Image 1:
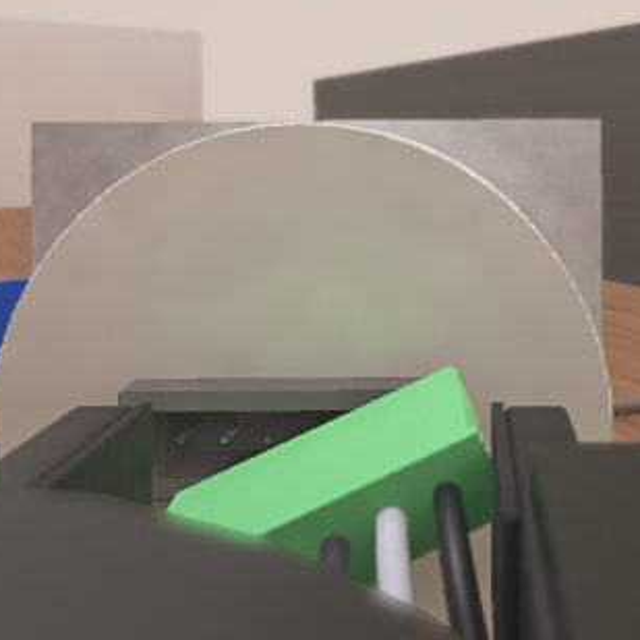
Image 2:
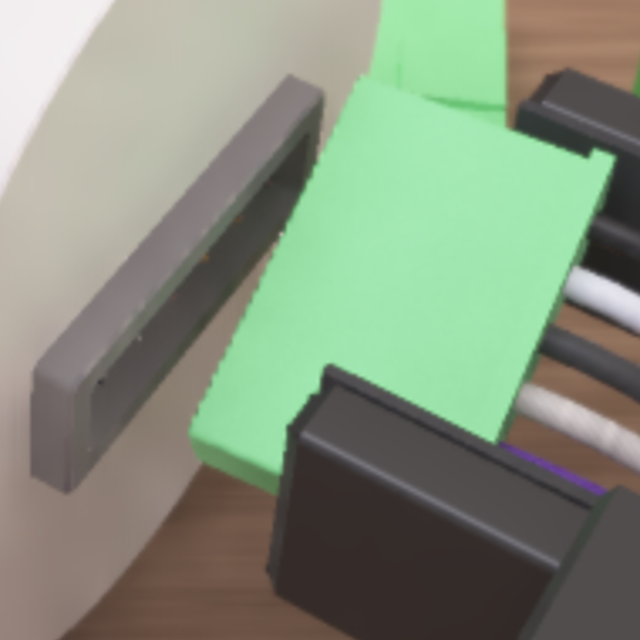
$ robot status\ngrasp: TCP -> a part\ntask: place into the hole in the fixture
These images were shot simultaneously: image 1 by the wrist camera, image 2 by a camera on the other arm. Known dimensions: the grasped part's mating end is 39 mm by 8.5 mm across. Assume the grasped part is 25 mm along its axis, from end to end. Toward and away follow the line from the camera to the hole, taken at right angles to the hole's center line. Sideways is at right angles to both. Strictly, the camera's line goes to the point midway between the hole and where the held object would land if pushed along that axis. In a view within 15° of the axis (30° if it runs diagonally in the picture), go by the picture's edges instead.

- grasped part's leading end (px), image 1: [329, 457]
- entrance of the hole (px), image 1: [287, 444]
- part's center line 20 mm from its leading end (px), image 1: [312, 537]
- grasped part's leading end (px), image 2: [279, 262]
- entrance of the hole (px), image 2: [204, 283]
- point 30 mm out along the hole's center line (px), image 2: [502, 430]
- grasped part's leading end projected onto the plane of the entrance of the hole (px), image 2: [238, 243]
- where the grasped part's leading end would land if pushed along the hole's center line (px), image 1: [334, 444]
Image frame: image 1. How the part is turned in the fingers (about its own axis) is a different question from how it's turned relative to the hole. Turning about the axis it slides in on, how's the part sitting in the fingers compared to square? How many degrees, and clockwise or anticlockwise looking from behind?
23.8 degrees anticlockwise
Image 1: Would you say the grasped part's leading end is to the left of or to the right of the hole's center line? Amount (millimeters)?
right, 5.6 mm
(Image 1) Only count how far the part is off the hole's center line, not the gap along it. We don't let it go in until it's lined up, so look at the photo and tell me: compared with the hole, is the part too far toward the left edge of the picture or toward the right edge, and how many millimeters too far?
Toward the right edge, 5.6 mm
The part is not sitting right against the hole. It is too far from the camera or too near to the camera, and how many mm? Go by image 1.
Too near to the camera, by 2.9 mm.
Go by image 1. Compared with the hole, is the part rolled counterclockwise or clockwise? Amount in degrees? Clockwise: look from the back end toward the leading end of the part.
counterclockwise, 23.5°
